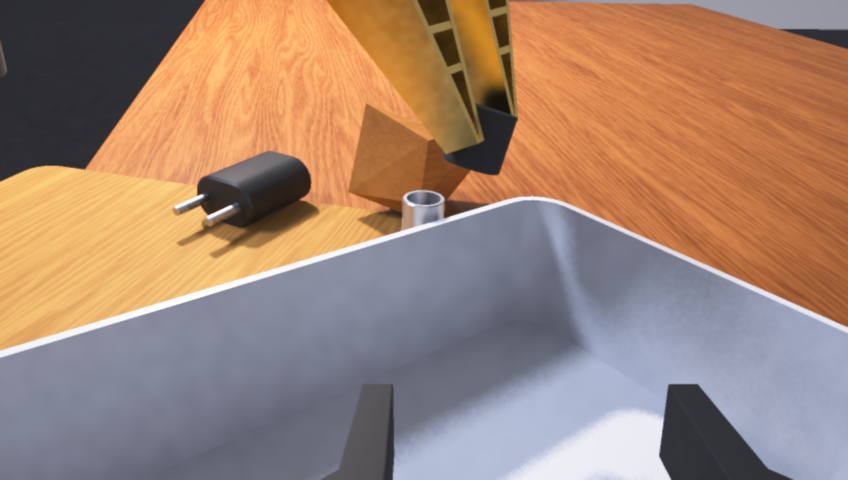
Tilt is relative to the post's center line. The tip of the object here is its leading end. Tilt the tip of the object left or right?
Right
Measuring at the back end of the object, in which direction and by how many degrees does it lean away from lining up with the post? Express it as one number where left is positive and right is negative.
-14.1°
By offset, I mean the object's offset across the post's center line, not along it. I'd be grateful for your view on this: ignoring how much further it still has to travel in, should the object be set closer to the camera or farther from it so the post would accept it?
farther
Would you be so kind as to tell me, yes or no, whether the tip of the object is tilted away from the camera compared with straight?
No
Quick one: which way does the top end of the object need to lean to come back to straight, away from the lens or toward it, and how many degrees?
Toward the lens, 11.8°
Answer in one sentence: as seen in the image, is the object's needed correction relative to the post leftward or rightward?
Its needed correction is leftward.
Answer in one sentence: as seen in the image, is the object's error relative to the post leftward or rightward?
Its error is rightward.
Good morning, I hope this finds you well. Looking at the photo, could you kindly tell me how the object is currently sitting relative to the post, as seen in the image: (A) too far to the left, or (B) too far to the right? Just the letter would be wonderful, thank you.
B
